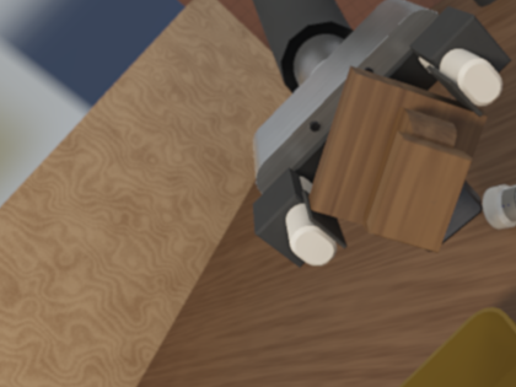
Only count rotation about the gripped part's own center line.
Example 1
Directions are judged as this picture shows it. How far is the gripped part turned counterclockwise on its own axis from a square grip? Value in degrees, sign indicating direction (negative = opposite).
27
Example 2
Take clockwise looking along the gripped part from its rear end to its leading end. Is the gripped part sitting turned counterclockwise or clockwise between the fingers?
Clockwise
